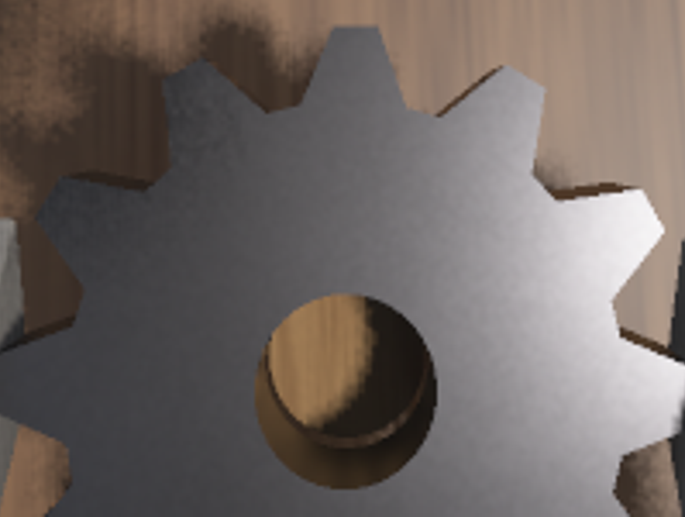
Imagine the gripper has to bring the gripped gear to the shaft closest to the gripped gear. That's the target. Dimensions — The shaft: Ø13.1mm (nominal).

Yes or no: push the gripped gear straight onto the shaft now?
Yes. It's lined up and straight, so guide it straight on.
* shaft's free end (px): (347, 353)
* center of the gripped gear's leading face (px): (346, 360)
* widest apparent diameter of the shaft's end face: 166 px
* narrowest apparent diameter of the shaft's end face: 155 px
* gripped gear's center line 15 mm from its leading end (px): (346, 388)
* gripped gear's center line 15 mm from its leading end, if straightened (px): (345, 388)
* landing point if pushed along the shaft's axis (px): (347, 353)
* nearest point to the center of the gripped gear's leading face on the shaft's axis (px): (347, 360)
